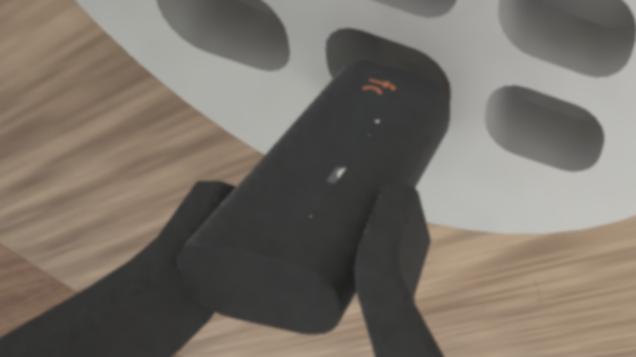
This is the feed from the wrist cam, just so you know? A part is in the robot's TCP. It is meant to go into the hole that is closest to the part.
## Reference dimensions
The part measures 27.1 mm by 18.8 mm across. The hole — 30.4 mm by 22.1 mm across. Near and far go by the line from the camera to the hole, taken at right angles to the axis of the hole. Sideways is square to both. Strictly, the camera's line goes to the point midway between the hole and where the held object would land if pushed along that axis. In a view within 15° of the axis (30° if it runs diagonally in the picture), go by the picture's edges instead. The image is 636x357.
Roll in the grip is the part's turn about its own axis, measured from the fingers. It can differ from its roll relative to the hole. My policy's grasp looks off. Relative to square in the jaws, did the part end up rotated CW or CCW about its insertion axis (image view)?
CW
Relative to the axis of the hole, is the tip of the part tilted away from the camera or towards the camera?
Away
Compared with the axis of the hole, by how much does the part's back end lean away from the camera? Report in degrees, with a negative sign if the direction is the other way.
-8
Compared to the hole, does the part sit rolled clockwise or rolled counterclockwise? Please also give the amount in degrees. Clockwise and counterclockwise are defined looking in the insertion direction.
Counterclockwise, 2°
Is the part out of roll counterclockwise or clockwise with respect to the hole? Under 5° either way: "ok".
ok
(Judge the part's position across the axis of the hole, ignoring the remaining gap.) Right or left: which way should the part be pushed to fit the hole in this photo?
It should be pushed to the left.
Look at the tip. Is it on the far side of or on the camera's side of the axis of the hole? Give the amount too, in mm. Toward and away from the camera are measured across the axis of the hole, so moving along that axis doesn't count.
Far side, 3.7 mm
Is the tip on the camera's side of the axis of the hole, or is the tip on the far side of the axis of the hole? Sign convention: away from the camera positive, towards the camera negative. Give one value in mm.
3.7
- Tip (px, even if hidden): (396, 101)
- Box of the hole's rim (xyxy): [325, 28, 450, 122]
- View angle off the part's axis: 37°
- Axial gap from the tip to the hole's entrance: 1.7 mm
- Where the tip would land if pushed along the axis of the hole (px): (398, 97)
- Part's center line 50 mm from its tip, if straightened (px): (299, 246)
